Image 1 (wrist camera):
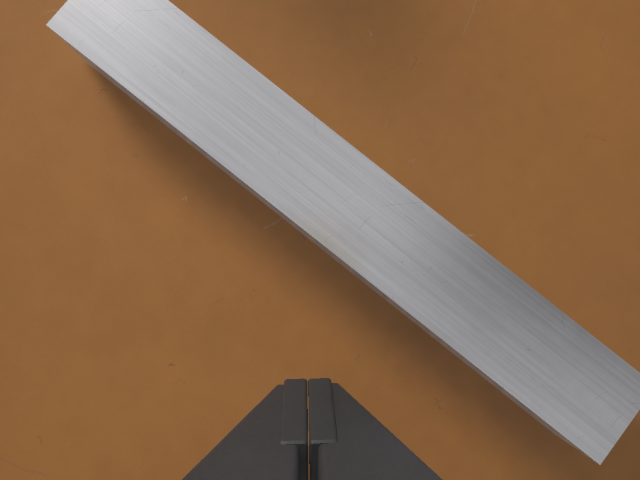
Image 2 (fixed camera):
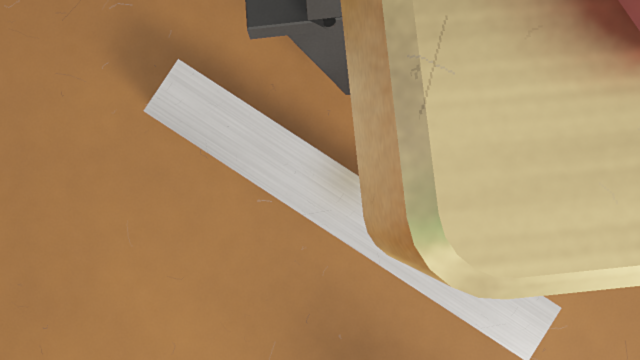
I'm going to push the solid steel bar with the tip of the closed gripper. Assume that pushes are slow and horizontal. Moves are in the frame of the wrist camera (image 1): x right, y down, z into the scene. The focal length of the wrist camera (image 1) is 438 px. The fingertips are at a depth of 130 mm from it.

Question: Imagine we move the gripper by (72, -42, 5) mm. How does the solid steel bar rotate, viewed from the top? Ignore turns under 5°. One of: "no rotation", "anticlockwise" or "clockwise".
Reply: anticlockwise

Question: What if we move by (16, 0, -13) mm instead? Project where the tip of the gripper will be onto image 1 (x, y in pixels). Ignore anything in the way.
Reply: (365, 420)
